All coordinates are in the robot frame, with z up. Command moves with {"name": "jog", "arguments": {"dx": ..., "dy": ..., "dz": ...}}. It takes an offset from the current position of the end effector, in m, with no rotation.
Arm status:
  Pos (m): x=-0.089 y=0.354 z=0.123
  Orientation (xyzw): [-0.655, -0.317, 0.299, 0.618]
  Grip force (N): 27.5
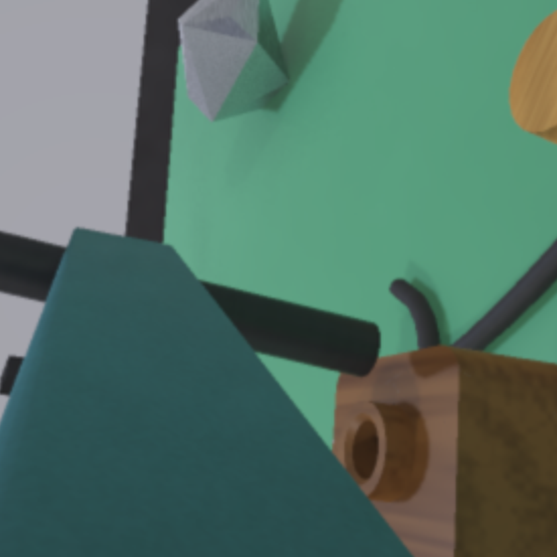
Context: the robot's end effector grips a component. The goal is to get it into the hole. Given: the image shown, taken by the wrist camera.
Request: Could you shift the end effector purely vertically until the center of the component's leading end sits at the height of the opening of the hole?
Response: {"name": "jog", "arguments": {"dx": 0.000, "dy": 0.000, "dz": -0.002}}
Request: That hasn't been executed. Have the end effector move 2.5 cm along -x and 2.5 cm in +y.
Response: {"name": "jog", "arguments": {"dx": -0.025, "dy": 0.025, "dz": 0.000}}
